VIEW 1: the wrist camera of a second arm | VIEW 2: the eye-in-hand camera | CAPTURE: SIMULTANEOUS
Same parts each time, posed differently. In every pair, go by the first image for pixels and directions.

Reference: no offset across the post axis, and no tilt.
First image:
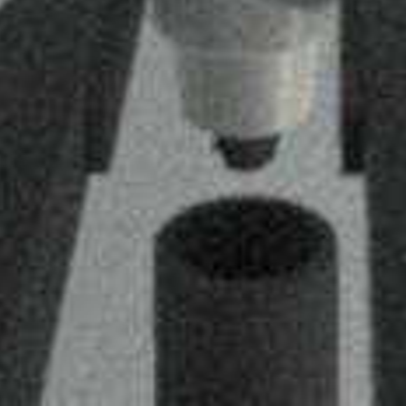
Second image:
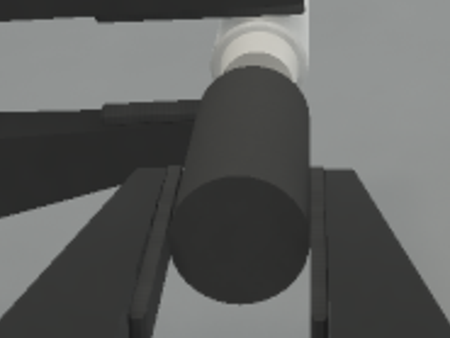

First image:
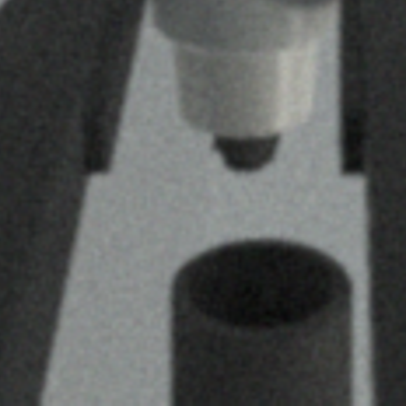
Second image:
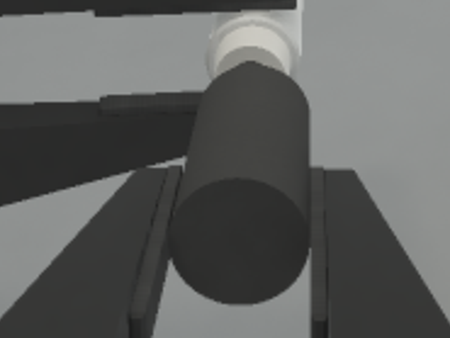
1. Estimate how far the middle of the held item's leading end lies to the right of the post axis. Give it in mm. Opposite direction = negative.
1.4
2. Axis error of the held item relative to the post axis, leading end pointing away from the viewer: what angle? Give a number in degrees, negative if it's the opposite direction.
0.0
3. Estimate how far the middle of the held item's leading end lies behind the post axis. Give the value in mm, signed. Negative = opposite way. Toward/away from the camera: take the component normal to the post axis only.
1.4

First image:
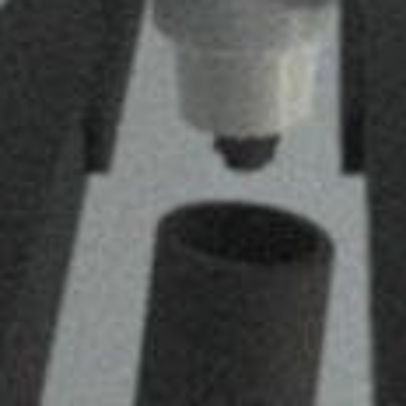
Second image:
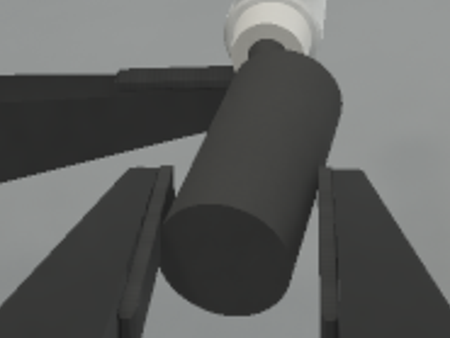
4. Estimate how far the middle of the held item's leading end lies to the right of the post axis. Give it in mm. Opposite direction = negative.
0.0
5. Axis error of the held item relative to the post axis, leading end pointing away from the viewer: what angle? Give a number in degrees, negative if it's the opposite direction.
7.5
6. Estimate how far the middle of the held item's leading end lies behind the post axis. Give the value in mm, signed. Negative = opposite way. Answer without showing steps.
4.2

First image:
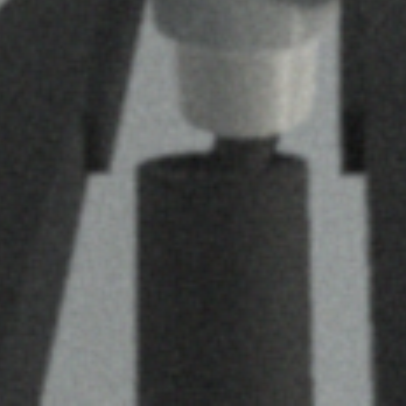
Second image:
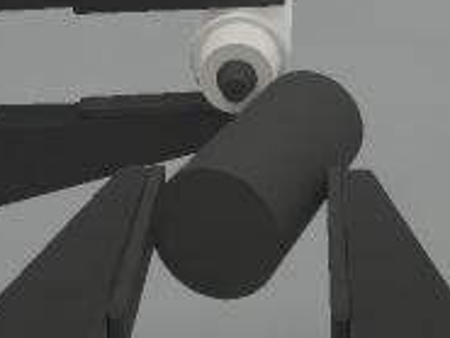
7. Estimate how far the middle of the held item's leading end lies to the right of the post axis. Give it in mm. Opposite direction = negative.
-2.1
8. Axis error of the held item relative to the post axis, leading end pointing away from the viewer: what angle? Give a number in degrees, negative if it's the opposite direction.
18.5
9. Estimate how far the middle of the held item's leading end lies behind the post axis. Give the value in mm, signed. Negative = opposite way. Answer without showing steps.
11.8
